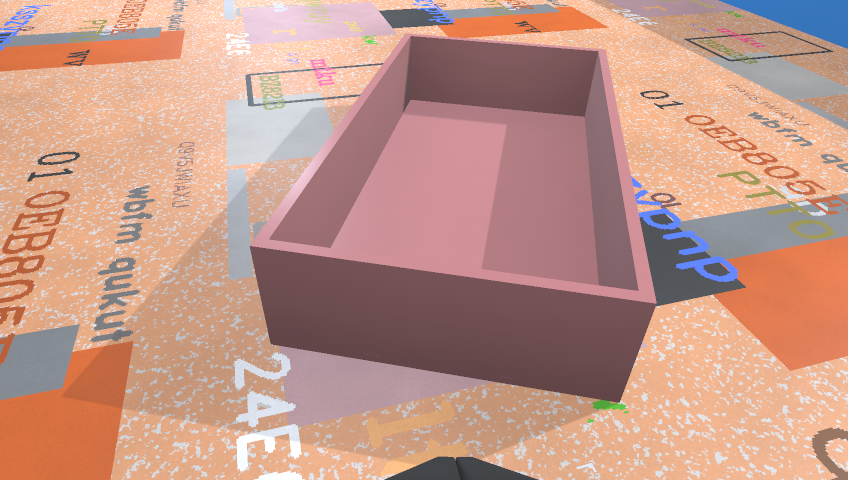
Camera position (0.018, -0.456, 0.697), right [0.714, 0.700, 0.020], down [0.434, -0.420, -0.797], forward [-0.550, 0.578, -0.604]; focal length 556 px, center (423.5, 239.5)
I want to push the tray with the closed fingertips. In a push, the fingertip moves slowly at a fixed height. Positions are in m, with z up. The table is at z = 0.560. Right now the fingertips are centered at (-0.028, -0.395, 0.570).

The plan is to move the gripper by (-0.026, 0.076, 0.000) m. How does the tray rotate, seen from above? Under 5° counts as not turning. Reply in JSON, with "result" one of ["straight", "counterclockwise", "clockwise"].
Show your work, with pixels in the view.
The push goes from (454, 466) to (544, 276).
In the view, it goes mostly up.
The center of mass is at (477, 174). Projected to the push's height, it's at (477, 180).
The push's line passes right of the center of mass.
Pushing up, right of the center of mass, turns it counterclockwise.
Answer: {"result": "counterclockwise"}

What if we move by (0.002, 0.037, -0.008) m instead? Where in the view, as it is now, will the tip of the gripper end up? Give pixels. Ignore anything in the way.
(543, 401)

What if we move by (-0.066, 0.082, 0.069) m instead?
(481, 45)

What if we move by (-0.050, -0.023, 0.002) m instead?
(261, 396)
